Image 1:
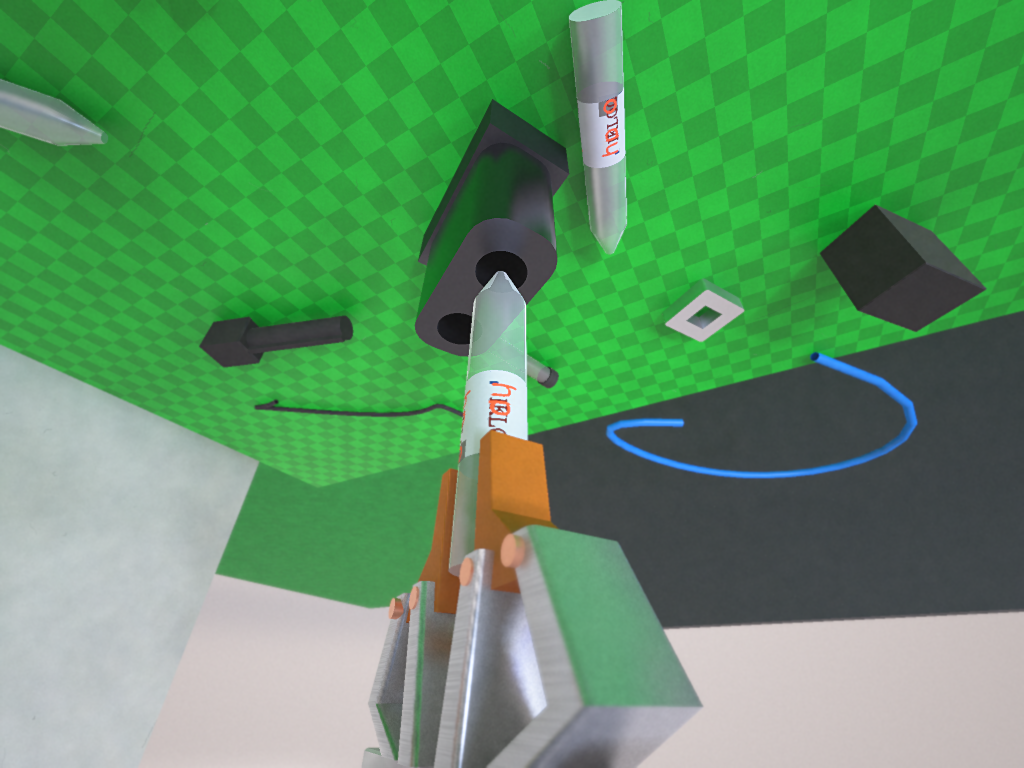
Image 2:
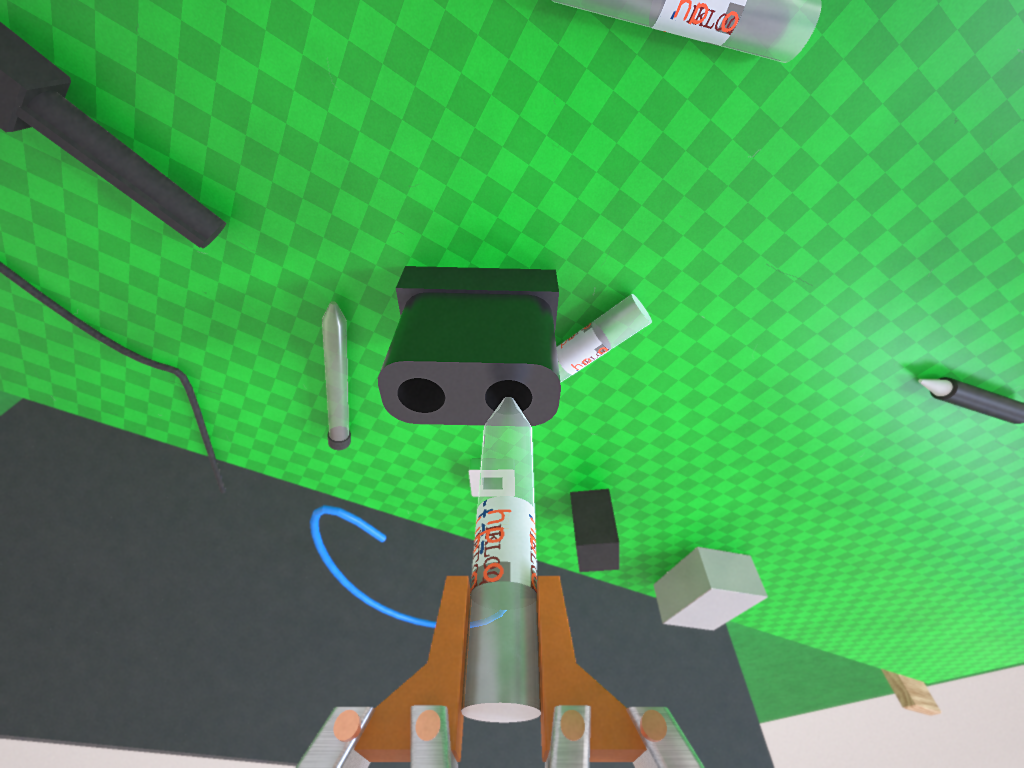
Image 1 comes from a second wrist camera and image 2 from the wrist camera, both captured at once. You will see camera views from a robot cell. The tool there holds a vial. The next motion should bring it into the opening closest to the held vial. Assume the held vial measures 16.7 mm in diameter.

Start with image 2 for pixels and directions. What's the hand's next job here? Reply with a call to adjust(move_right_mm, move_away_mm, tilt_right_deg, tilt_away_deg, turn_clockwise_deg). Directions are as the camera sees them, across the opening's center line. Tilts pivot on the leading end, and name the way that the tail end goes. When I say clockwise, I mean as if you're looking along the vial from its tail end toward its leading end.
adjust(0.0, 0.1, 0, 0, 0)
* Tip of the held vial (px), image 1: [500, 275]
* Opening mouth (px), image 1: [501, 272]
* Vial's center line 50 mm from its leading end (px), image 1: [495, 397]
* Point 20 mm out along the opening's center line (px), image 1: [499, 314]
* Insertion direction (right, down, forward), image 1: [0.01, -0.81, 0.59]
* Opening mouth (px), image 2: [508, 397]
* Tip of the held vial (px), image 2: [508, 400]
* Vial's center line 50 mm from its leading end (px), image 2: [505, 521]
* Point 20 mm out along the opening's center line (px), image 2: [507, 438]
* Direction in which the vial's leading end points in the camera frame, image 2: [0.01, -0.66, 0.75]
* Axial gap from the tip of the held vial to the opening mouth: 2 mm
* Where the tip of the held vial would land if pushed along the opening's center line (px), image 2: [508, 397]
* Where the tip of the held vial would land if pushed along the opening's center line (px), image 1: [501, 272]
